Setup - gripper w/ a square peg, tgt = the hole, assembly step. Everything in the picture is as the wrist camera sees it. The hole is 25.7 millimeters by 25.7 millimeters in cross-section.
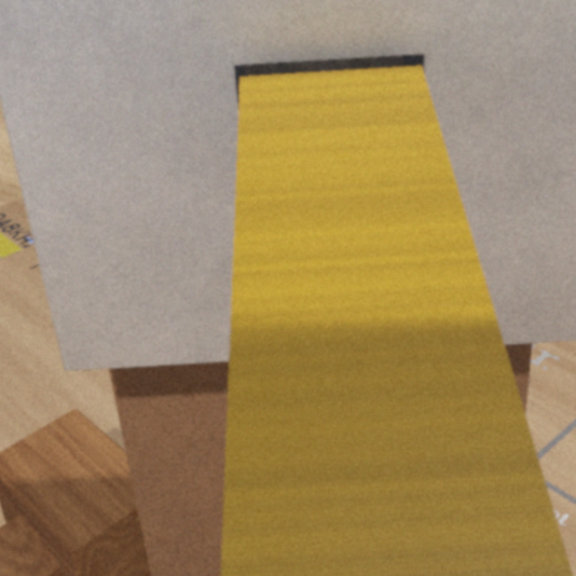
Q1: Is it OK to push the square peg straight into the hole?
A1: No. Tilt the square peg's rear end 8 degrees to the near side, pivoting on its tip. Move the square peg 1.1 mm to the far side. Then slide it straight in.

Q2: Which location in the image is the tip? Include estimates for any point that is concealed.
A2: (333,144)

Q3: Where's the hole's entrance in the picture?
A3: (332,146)

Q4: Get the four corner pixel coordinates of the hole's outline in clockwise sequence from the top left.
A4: (233,65), (424,53), (422,219), (249,229)

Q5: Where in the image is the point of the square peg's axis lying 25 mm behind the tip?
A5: (346,261)

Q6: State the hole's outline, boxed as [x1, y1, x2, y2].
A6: [233, 53, 424, 229]

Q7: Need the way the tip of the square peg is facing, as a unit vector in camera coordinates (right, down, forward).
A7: [-0.04, -0.62, 0.79]

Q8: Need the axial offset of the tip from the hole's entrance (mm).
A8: 1.8

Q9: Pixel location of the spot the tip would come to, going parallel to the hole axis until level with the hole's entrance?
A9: (332,139)
